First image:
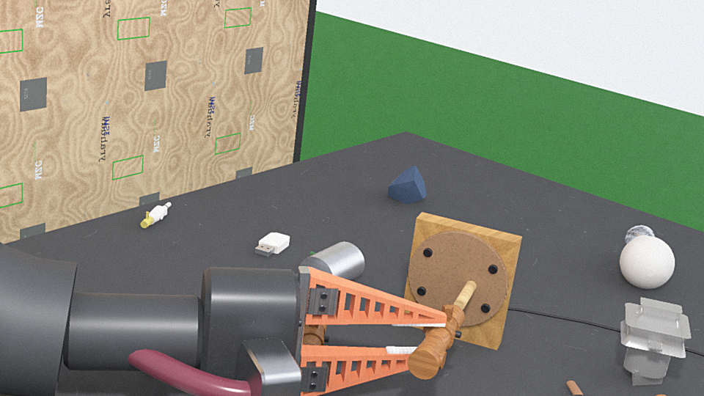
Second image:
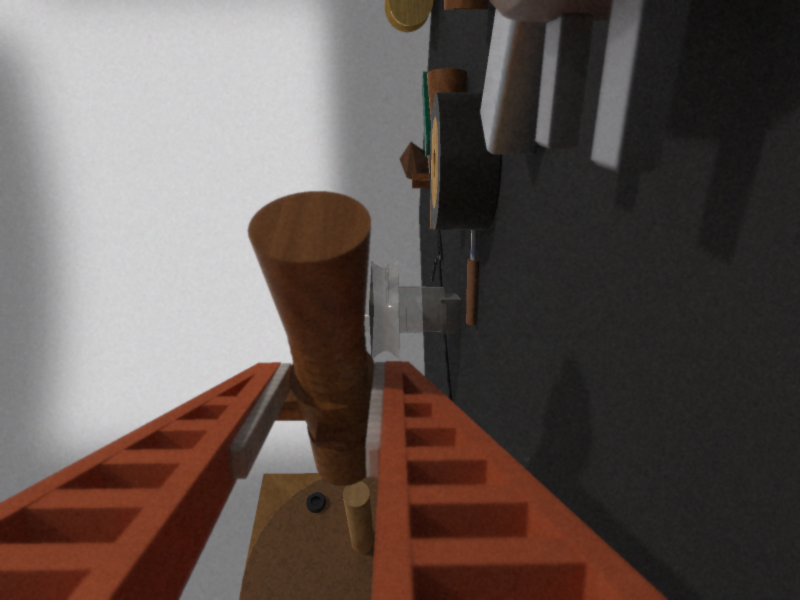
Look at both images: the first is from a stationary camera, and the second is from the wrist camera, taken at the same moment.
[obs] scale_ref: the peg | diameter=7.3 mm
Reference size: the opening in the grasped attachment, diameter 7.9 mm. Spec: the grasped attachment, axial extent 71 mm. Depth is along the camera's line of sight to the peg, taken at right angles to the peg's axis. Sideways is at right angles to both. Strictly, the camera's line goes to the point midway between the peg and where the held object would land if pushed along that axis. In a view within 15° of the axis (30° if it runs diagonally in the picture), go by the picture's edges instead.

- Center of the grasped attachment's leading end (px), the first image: [453, 315]
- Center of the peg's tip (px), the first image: [459, 305]
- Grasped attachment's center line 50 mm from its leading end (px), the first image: [432, 348]
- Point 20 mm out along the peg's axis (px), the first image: [451, 317]
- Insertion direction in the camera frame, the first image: [0.34, -0.30, 0.89]
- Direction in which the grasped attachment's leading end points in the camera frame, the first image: [0.34, -0.30, 0.89]
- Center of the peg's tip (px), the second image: [356, 493]
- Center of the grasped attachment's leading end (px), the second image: [345, 457]
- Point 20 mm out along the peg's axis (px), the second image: [351, 457]
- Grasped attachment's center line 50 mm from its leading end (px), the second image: [324, 320]
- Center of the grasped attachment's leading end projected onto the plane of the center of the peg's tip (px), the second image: [350, 491]
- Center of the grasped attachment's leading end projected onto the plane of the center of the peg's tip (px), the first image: [460, 303]

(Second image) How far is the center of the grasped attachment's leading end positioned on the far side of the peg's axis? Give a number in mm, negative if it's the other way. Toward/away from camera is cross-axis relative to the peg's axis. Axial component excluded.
0.8
